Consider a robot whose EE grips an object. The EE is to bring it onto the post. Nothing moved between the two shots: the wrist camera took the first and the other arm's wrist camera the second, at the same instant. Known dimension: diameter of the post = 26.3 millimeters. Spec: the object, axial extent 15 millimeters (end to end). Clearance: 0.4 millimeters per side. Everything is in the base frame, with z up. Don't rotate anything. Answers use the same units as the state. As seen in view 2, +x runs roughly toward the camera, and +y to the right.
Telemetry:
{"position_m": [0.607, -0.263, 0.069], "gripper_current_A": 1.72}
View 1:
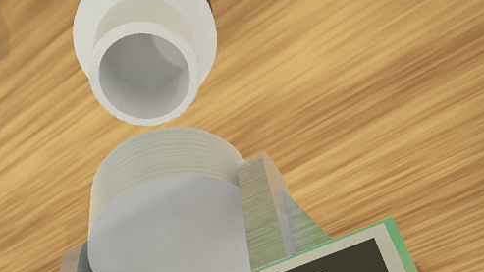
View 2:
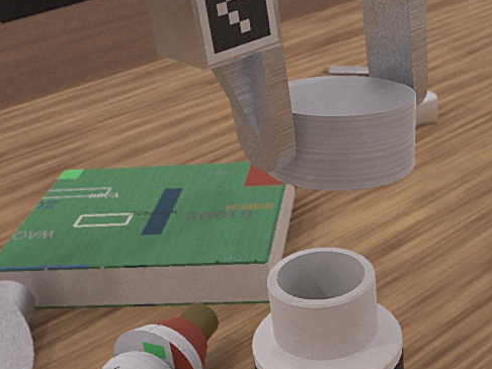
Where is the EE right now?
[0.607, -0.263, 0.069]

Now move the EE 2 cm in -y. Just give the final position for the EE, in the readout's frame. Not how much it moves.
[0.607, -0.283, 0.069]
